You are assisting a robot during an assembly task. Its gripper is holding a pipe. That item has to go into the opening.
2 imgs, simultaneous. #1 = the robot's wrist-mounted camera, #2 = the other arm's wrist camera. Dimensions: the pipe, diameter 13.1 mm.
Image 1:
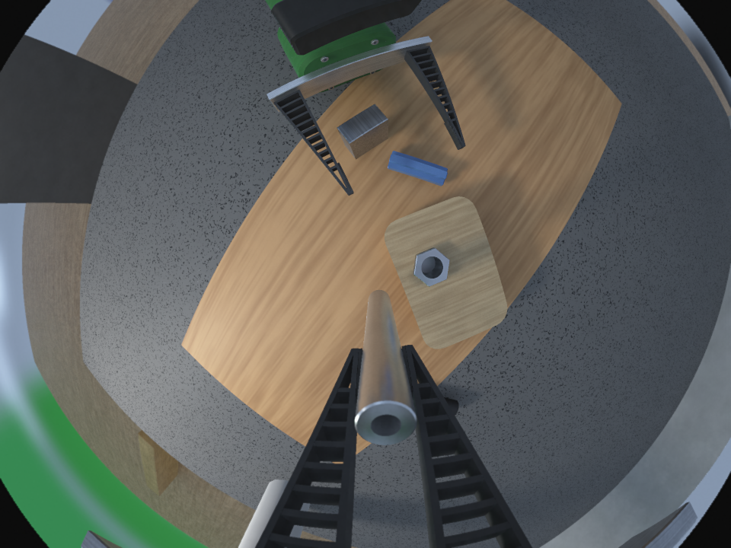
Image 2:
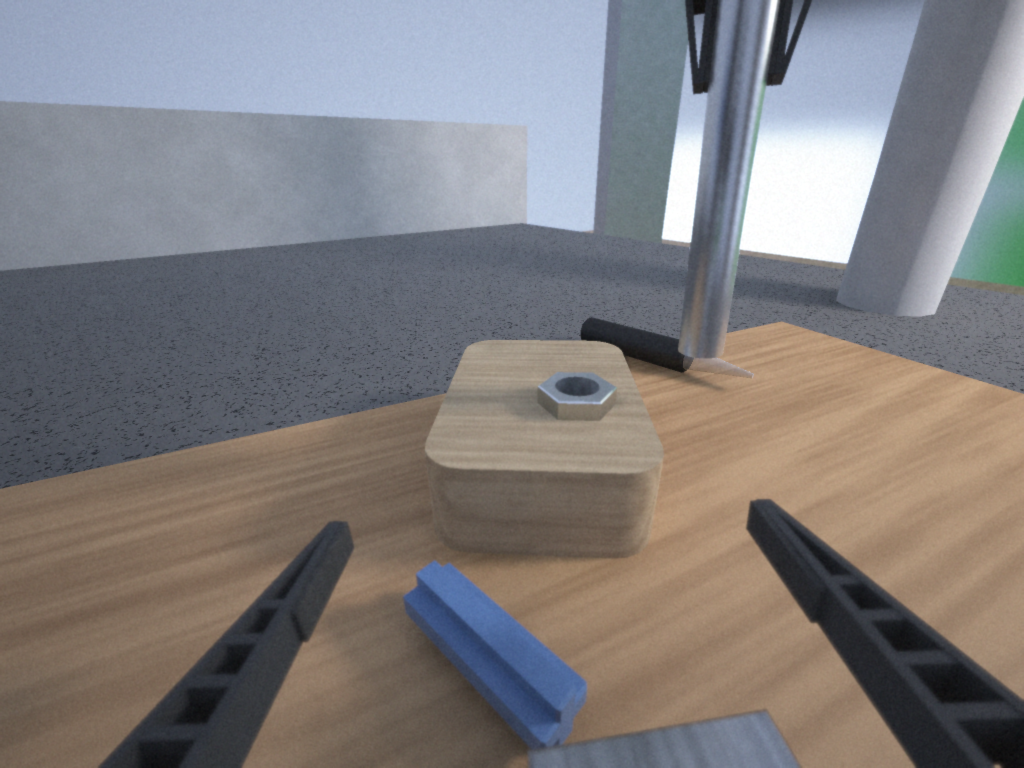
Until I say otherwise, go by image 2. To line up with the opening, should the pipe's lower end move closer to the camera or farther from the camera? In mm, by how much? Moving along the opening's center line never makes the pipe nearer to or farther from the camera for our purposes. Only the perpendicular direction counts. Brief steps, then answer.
Image 2: leading end at [700, 350], opening at [577, 386]
Image 1: leading end at [379, 300], opening at [432, 267]
Let g be the gap along the axis, d the offset away from image 2's camera, and s the offset to the right in image 2
s ≈ 35.7 mm
In image 2 it looks 13.2 mm out along the axis: 0.9 g + 0.43 d - 0.06 s = 13.2
In image 1 it looks 33.6 mm across the axis (down is positive): 0.75 d + 0.67 s = 33.6
Solving: g = 10.9 mm, d = 12.9 mm
Final answer: 12.9 mm closer
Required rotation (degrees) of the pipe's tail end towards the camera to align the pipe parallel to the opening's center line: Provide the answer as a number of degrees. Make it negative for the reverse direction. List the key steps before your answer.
Leading end at [700, 350]
50 mm back along its center line: [724, 173]
If it were straight, that would be at [733, 173]
The difference has a component of 0.3 px farther from the camera
At about 0.49 px/mm, that's 0.3 / 0.49 = 0.6 mm
Its tail end leans asin(0.6 / 50) = 1° that way, so its leading end points closer to the camera
Final answer: 1
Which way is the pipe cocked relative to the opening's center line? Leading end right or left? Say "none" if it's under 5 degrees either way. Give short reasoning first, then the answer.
Leading end at [700, 350]
50 mm back along its center line: [724, 173]
If it were straight, that would be at [733, 173]
The difference has a component of 8.5 px left
At about 4.13 px/mm, that's 8.5 / 4.13 = 2.1 mm
Its tail end leans asin(2.1 / 50) = 2° that way, so its leading end points right
Final answer: none
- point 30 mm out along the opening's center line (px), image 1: [442, 274]
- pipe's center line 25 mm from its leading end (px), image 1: [379, 312]
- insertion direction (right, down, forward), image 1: [0.08, -0.15, 0.99]
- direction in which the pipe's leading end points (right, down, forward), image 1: [0.04, -0.15, 0.99]
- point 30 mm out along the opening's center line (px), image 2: [582, 292]
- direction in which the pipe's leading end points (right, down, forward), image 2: [0.05, 0.91, 0.42]
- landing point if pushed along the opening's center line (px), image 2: [694, 381]
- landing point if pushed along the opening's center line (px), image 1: [379, 296]
